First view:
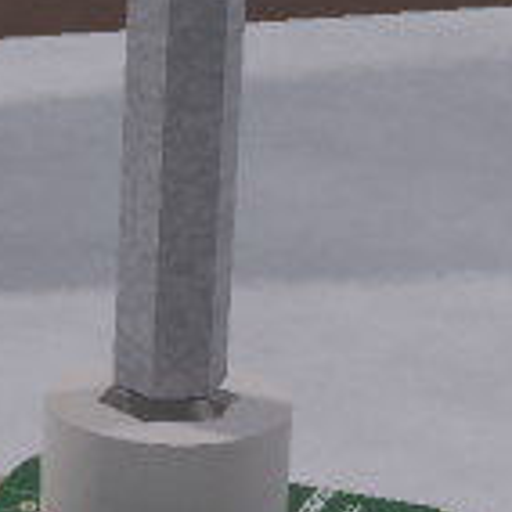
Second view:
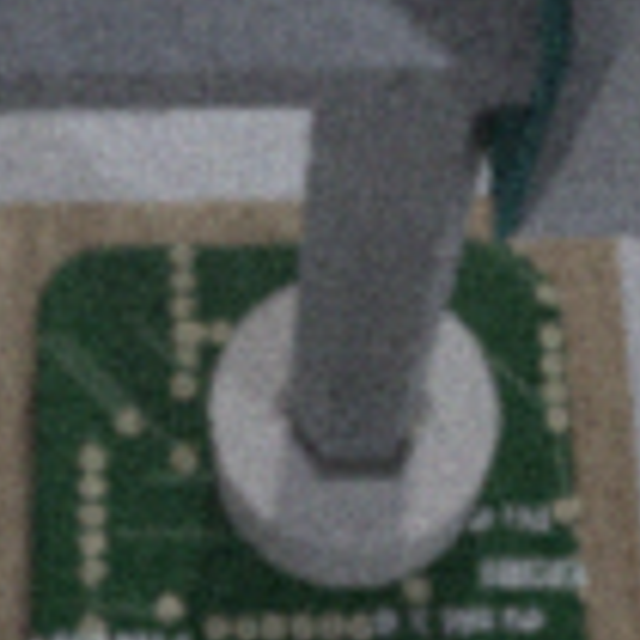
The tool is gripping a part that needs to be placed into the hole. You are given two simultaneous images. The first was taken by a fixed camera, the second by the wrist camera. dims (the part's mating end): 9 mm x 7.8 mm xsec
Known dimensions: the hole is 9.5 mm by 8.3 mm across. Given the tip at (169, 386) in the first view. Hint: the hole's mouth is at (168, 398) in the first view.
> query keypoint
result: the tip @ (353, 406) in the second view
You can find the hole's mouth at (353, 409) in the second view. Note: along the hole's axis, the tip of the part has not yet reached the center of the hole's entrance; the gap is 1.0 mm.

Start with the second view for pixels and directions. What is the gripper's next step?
It's lined up and straight, so guide it straight in.
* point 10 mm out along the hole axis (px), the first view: (174, 276)
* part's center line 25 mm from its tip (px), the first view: (183, 73)
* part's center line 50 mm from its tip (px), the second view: (399, 138)
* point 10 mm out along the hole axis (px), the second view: (360, 369)
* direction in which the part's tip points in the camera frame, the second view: [0.07, 0.41, 0.91]
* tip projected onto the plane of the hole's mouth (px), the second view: (352, 410)
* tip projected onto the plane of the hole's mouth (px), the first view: (168, 398)
